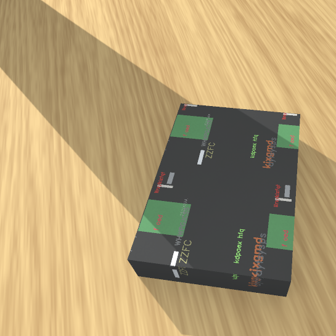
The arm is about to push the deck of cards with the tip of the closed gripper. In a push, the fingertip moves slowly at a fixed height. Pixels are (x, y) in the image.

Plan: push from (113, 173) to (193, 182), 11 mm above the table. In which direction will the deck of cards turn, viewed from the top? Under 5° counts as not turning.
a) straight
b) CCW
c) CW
a
